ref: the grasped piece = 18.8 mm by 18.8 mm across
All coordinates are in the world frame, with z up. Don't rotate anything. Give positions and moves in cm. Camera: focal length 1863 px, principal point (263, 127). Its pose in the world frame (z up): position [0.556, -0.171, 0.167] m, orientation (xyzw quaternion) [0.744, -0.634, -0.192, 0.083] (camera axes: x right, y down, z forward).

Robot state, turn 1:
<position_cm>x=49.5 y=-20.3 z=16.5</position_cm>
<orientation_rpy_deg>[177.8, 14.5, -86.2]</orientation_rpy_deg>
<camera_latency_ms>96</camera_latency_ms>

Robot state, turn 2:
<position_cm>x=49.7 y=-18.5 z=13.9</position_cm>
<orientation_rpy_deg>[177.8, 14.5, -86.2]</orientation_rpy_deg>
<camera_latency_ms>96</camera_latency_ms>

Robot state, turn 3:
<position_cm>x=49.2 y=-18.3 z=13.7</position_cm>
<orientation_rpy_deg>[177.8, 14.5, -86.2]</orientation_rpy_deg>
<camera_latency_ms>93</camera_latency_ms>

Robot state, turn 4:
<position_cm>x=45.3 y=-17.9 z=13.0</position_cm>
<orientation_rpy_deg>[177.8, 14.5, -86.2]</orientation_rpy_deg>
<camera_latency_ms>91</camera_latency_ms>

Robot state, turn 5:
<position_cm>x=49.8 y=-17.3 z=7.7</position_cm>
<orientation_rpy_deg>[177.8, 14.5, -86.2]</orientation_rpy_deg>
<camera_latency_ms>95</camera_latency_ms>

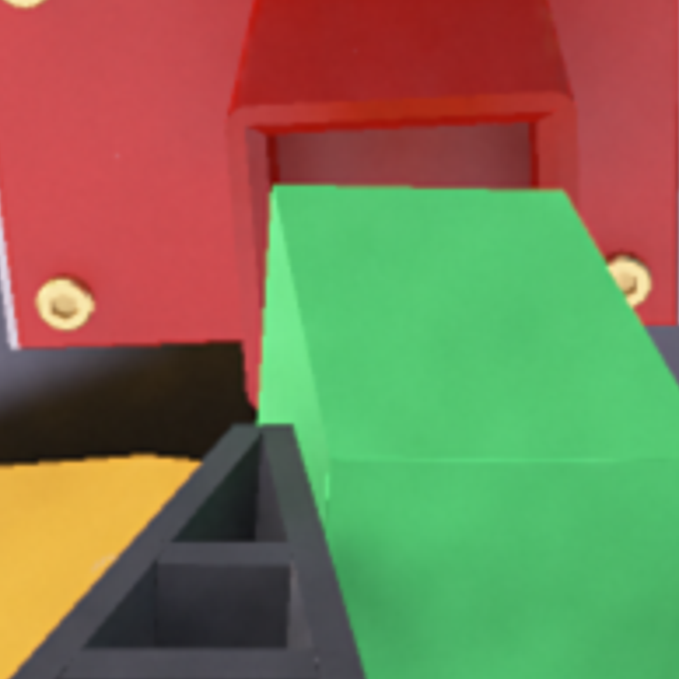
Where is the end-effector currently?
x=49.8 y=-17.3 z=7.7
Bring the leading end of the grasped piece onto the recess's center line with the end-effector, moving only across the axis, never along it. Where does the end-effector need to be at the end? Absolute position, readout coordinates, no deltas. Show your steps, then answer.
Now at x=49.8 y=-17.3 z=7.7
Move by x=-0.2 y=0.0 z=0.0
x: 49.8 - 0.2 = 49.6
y: -17.3 + 0.0 = -17.3
z: 7.7 + 0.0 = 7.7
Answer: x=49.6 y=-17.3 z=7.7
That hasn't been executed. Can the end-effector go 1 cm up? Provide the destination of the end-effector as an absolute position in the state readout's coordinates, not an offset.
x=49.8 y=-17.3 z=8.7
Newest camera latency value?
95 ms
